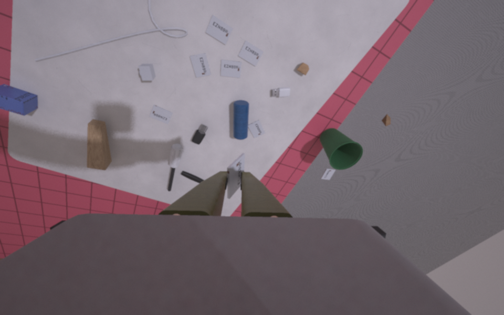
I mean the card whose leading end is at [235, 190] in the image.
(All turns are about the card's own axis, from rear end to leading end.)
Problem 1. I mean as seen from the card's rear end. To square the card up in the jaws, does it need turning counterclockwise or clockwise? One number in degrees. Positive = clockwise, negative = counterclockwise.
-28

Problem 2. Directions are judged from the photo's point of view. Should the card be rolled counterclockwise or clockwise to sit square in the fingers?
counterclockwise

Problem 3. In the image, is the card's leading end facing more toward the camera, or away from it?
away

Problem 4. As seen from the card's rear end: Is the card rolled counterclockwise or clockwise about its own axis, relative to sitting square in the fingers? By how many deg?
28° clockwise
